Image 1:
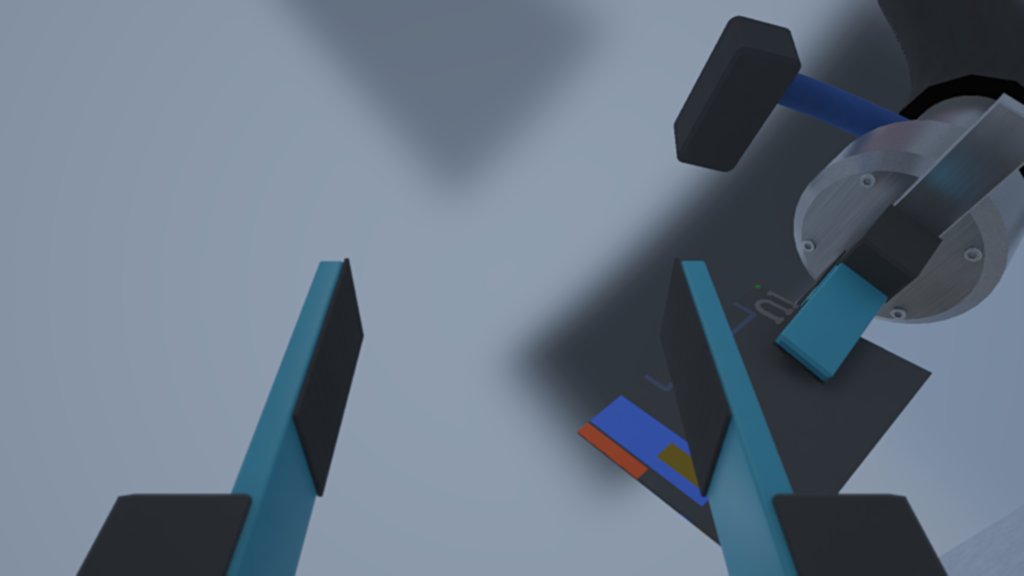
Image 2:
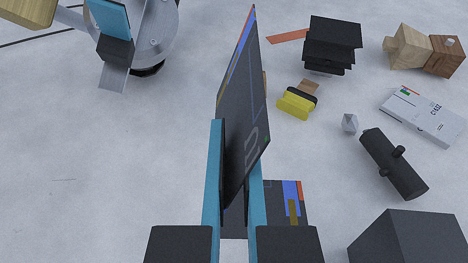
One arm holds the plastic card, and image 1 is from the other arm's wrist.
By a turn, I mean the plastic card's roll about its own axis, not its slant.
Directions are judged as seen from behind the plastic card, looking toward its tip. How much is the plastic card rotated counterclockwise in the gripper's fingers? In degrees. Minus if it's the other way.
-20

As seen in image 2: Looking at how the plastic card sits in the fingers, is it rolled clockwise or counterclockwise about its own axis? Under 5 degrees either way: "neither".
Clockwise
